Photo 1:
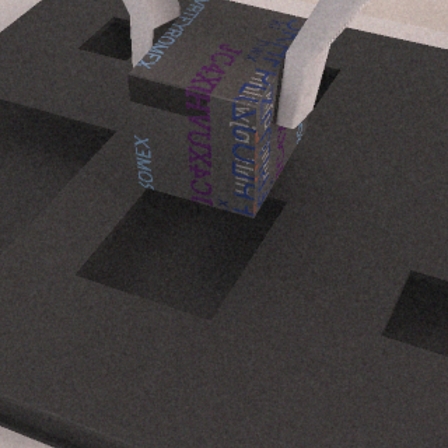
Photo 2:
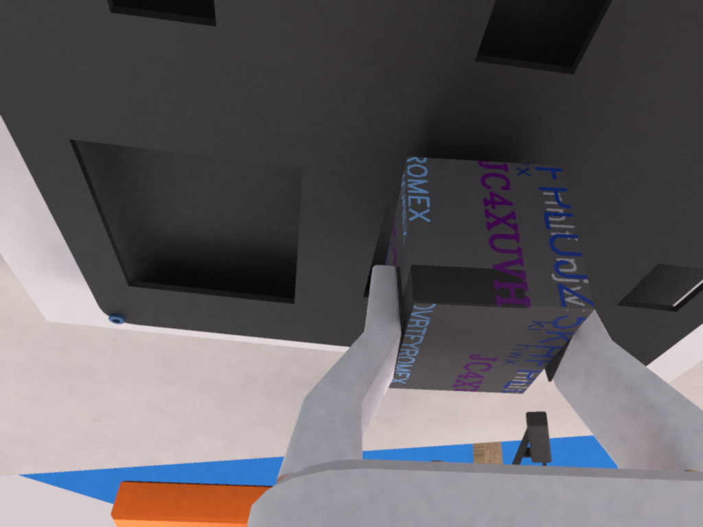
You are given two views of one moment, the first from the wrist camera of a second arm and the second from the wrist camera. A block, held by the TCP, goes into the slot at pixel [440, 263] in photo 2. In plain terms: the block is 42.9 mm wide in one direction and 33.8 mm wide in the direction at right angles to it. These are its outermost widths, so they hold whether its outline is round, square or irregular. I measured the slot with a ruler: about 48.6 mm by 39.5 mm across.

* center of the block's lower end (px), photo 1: (226, 156)
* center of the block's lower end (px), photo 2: (462, 220)
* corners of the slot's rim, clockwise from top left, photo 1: (164, 167), (287, 201), (211, 320), (74, 275)
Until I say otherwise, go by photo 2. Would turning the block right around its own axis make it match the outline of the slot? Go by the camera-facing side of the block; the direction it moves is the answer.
yes
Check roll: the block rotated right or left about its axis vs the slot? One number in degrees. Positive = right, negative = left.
-2.7
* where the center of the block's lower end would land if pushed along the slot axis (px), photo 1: (227, 173)
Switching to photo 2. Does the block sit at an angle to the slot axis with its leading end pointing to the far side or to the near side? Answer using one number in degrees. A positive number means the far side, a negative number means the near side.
-0.7
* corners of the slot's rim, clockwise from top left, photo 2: (386, 203), (536, 221), (481, 310), (363, 297)
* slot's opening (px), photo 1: (185, 236)
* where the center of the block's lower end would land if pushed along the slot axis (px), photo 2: (461, 200)
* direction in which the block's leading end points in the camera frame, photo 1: [-0.04, 0.67, 0.74]
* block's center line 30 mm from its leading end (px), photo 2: (474, 329)
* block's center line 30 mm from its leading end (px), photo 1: (226, 66)
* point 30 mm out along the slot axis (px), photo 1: (176, 147)
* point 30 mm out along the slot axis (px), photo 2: (442, 357)
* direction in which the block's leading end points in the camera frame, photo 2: [0.02, -0.84, 0.55]
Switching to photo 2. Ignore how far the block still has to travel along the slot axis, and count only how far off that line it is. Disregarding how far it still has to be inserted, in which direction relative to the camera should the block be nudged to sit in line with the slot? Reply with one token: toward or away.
away
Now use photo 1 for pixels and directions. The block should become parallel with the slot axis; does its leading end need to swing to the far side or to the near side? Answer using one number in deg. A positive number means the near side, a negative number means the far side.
1.2
